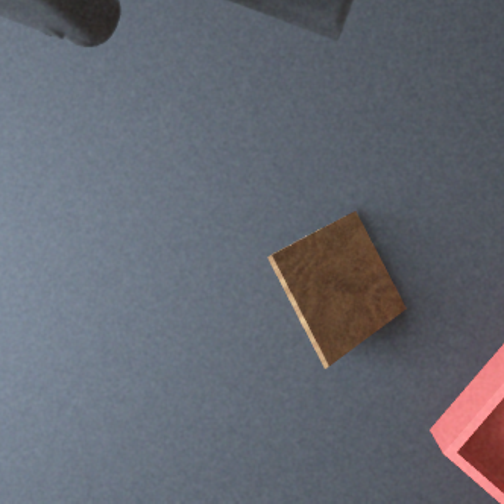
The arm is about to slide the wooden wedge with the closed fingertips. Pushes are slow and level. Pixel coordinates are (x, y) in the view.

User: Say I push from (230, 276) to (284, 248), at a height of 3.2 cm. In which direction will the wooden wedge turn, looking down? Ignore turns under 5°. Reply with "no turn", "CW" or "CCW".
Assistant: CW
